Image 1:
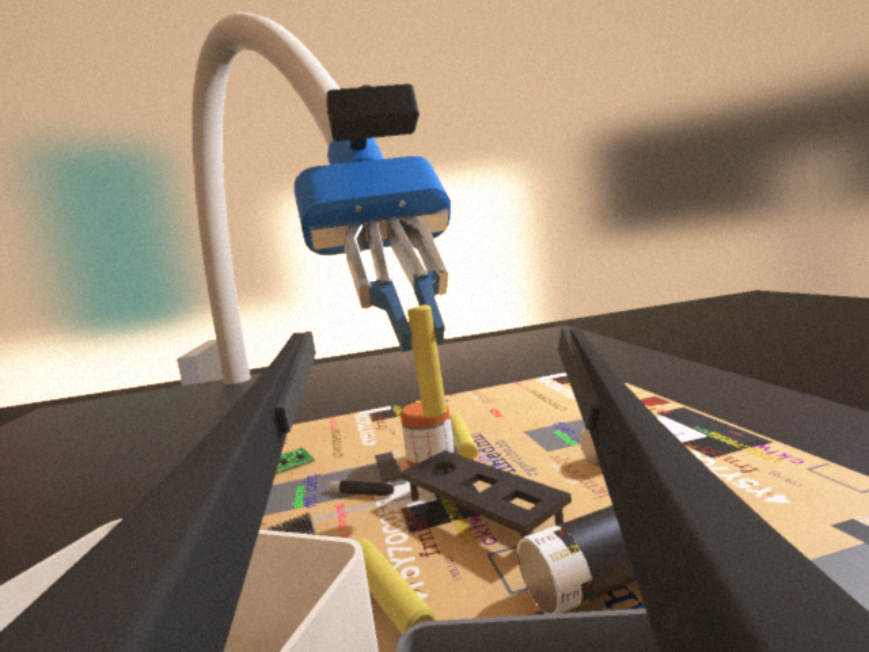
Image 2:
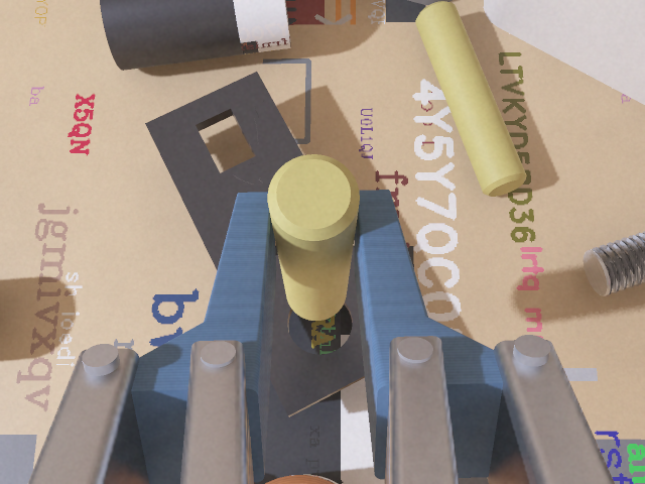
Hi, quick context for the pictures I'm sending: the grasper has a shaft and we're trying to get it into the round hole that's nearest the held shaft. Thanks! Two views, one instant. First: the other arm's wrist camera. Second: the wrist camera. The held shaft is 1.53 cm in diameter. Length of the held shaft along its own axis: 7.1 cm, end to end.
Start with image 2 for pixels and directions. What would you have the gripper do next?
It's lined up and straight, so push it straight in.
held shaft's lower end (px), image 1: (435, 414)
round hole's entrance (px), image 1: (442, 468)
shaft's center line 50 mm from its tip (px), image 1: (423, 339)
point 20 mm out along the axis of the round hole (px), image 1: (438, 439)
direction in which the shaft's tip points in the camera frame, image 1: [0.15, 0.98, 0.16]
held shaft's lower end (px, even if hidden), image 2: (316, 292)
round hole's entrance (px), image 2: (319, 322)
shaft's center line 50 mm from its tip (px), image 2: (314, 232)
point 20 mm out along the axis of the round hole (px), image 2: (317, 308)
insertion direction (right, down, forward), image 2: [0.03, 0.29, 0.96]
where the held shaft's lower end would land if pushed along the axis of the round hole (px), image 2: (320, 320)
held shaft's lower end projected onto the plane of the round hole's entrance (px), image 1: (442, 468)
